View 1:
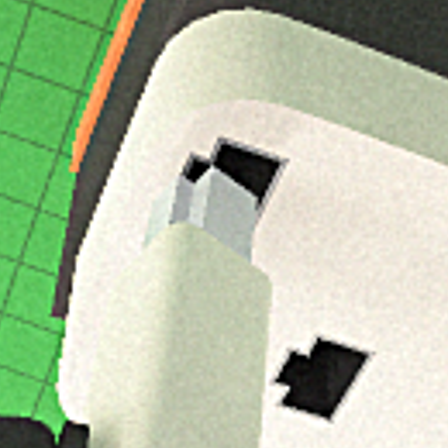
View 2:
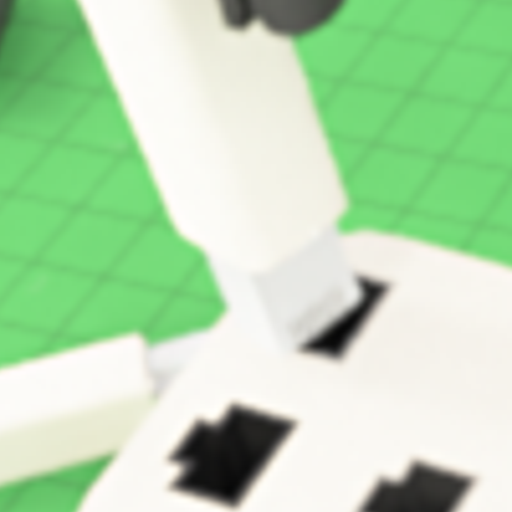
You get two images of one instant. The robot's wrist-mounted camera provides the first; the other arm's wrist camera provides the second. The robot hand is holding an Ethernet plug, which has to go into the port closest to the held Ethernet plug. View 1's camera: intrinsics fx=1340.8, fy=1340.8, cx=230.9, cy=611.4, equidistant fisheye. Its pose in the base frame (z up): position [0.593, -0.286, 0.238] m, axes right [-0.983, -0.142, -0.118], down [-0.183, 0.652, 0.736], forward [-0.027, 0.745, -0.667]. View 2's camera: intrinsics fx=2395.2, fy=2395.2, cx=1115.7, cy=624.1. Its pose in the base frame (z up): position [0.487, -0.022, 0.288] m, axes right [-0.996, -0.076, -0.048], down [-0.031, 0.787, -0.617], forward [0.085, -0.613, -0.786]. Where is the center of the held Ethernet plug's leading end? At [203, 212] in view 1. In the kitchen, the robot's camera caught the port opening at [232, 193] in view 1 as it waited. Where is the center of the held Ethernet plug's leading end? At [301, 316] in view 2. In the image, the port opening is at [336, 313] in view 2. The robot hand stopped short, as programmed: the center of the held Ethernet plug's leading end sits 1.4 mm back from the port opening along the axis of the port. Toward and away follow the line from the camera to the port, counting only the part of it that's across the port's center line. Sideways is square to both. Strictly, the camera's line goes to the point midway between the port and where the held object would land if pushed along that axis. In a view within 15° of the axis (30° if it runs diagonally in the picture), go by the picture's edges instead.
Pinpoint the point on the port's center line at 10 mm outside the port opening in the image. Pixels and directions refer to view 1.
[231, 241]
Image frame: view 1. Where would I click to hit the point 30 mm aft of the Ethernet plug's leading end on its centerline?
[177, 374]
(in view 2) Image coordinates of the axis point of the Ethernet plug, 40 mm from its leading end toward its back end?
[191, 27]
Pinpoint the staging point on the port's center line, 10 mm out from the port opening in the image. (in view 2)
[318, 249]
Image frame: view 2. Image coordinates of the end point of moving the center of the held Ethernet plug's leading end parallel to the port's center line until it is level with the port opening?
[304, 325]
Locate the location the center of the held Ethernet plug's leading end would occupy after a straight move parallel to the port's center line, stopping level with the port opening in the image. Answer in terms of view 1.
[203, 206]
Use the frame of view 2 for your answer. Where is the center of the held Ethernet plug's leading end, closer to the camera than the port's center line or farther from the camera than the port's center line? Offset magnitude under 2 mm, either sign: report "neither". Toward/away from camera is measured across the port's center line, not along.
neither
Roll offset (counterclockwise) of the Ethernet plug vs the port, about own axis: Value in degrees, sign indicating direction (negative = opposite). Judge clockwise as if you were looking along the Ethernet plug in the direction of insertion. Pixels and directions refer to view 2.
-18
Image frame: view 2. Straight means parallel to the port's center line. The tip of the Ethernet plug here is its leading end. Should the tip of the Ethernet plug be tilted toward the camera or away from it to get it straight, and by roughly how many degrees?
Away from the camera, 2°
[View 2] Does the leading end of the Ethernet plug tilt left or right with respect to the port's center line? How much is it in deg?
Right, 3°
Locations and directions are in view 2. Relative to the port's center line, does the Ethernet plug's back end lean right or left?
Left
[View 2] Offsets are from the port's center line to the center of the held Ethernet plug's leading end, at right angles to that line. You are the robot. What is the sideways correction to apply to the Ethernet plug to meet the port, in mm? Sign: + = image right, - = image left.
+3.7 mm
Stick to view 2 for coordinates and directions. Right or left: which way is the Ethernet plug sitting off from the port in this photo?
left
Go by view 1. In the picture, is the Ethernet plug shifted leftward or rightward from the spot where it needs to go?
It's shifted leftward.
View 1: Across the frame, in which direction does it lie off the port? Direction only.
left
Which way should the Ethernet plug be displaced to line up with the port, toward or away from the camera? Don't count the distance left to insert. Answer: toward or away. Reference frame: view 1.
toward
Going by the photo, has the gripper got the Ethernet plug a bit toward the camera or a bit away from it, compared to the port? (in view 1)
A bit away from the camera, 1.9 mm.
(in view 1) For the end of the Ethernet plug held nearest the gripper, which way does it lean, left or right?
left
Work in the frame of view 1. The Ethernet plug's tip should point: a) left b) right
a
